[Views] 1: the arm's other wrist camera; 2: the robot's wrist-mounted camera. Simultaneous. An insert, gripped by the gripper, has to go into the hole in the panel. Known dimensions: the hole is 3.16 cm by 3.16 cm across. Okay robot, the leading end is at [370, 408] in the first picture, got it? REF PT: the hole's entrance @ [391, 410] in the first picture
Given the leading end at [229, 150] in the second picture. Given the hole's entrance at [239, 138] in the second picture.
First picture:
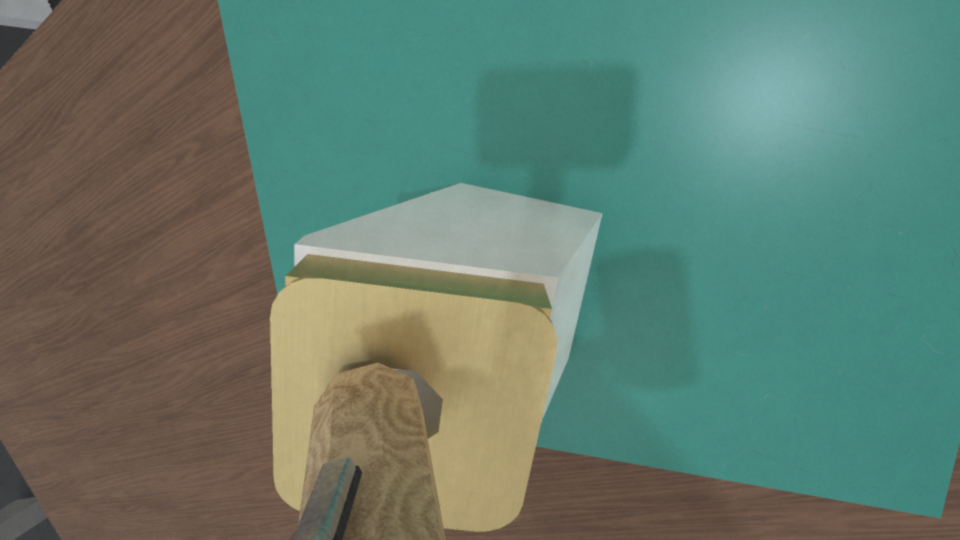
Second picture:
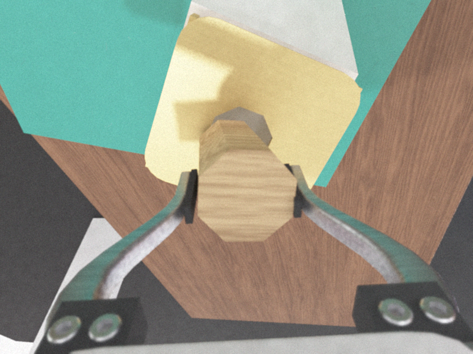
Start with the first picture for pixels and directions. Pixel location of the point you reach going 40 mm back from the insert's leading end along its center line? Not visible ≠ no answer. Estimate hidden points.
[373, 516]
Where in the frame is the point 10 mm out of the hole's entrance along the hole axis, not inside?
[386, 431]
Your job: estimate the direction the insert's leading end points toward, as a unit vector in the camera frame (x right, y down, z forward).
[-0.22, -0.38, 0.90]
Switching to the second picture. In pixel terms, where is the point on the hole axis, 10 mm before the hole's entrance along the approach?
[240, 146]
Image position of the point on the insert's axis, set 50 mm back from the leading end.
[240, 180]
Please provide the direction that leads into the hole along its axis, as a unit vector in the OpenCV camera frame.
[-0.02, -0.49, 0.87]
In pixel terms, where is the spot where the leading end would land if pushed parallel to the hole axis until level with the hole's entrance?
[229, 147]
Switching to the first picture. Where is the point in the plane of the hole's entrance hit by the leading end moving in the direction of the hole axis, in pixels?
[372, 400]
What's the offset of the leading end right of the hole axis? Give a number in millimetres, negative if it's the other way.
-7
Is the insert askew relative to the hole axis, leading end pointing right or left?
left
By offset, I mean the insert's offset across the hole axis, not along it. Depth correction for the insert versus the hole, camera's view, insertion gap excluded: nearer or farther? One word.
farther
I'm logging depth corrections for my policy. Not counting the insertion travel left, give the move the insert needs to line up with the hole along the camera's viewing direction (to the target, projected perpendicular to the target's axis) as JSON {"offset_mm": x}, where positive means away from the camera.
{"offset_mm": 2}
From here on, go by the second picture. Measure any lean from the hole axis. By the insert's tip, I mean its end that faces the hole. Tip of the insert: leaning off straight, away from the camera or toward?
Away
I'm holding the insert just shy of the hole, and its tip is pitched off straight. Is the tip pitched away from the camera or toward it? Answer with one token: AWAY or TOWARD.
AWAY
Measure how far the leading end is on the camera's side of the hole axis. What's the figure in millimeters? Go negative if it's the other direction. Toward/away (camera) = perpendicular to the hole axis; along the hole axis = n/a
-5
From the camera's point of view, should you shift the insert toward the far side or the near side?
The near side
